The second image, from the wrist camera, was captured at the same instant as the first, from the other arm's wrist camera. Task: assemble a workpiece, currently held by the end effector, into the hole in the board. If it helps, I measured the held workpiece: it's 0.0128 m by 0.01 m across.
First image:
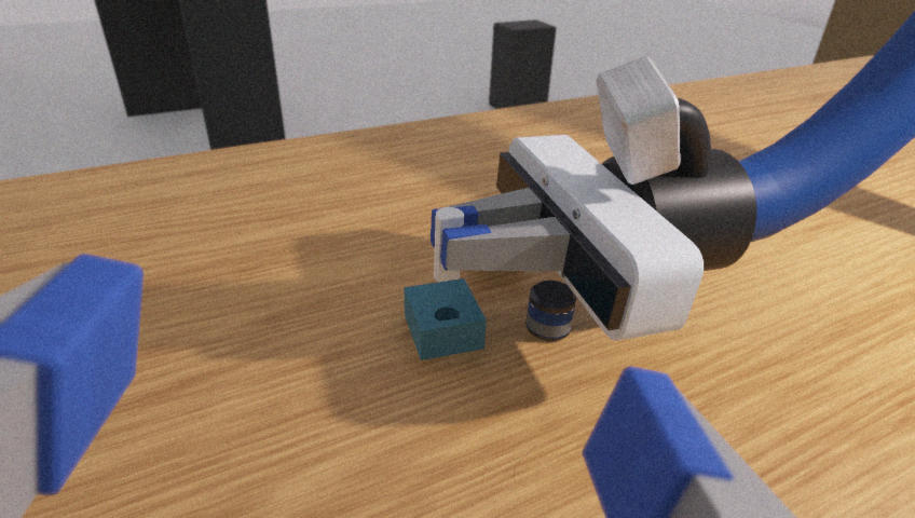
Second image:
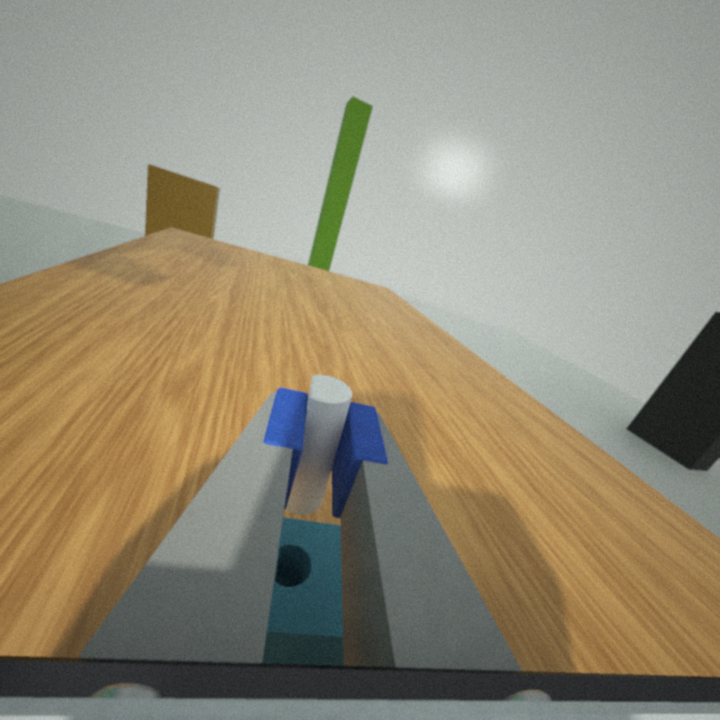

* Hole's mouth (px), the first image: [447, 314]
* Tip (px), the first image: [446, 276]
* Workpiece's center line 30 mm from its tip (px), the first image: [449, 225]
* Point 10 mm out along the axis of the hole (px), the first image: [447, 299]
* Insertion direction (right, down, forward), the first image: [-0.04, 0.83, 0.55]
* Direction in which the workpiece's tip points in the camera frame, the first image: [-0.06, 0.80, 0.60]
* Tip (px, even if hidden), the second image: [300, 496]
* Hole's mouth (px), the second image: [290, 564]
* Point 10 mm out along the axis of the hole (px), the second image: [297, 542]
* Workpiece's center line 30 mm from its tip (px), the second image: [321, 408]
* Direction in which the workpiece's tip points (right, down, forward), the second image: [-0.24, 0.89, 0.39]
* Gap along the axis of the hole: 26.3 mm
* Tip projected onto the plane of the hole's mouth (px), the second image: [281, 557]
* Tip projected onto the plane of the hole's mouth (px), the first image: [445, 318]

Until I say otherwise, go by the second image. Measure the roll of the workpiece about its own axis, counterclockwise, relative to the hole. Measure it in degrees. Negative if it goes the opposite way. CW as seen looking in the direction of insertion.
1

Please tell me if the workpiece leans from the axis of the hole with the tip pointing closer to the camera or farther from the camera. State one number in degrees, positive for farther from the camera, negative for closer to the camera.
1

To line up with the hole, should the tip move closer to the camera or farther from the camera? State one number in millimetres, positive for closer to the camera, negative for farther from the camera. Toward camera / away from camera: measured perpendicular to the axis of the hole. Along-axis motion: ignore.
1.3

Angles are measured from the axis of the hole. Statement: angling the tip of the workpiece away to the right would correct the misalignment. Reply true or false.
false

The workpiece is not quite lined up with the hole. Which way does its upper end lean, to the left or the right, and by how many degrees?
To the left, 3°

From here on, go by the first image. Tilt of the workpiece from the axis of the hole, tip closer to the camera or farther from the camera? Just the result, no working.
Farther

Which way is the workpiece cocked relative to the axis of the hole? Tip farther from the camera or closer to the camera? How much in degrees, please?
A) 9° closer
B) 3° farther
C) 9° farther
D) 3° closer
B
